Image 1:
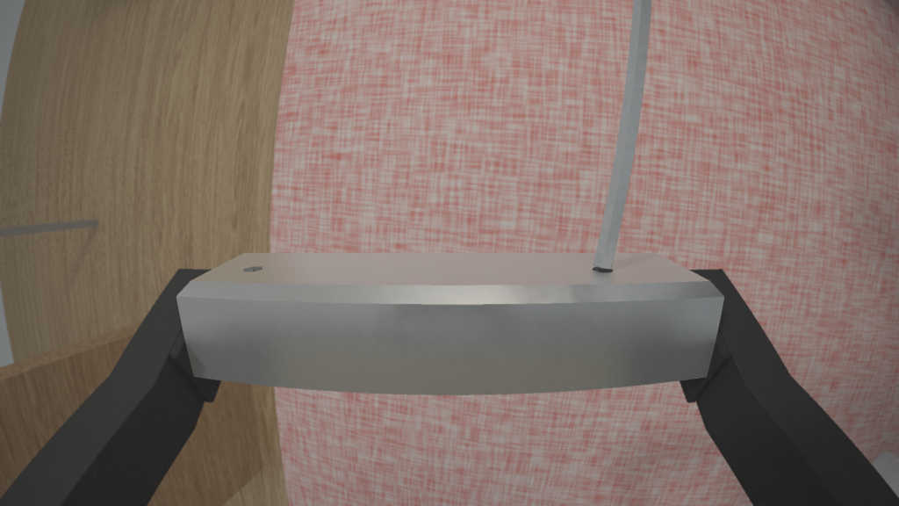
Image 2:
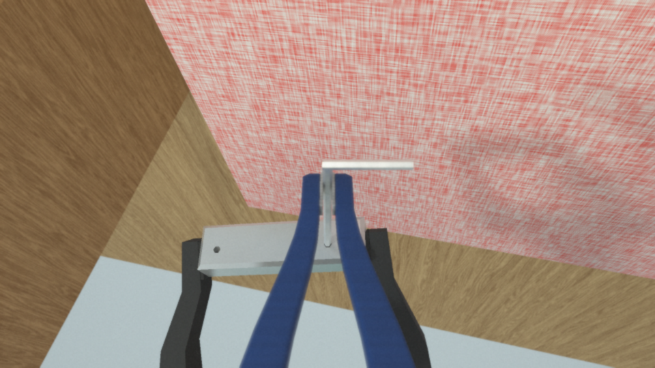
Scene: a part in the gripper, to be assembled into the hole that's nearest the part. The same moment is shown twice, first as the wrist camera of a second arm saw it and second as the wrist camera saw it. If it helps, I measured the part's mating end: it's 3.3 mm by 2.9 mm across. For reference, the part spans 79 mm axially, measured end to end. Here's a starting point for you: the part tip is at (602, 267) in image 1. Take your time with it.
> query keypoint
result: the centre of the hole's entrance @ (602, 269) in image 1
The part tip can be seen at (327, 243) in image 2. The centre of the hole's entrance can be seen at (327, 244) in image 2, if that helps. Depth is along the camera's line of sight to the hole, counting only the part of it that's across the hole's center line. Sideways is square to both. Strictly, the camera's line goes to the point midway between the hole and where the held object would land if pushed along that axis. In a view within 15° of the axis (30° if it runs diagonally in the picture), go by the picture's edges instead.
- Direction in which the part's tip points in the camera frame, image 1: [-0.15, 0.96, 0.22]
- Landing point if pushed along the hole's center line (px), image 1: (601, 269)
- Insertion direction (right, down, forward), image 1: [0.00, 0.97, 0.23]
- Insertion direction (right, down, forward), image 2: [0.15, 0.44, 0.88]
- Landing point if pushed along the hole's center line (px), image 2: (327, 243)
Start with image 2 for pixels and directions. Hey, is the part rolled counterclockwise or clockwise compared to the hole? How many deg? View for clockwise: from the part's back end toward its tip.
0°
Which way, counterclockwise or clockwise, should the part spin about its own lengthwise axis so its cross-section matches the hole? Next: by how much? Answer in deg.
0°
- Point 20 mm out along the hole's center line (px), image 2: (320, 229)
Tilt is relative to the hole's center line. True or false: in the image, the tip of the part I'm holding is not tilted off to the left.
False
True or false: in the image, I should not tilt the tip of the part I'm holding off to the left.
True
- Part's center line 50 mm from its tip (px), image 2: (327, 200)
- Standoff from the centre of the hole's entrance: 0 mm
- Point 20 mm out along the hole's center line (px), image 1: (609, 141)
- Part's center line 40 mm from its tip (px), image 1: (641, 23)
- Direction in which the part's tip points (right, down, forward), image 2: [0.00, 0.45, 0.89]
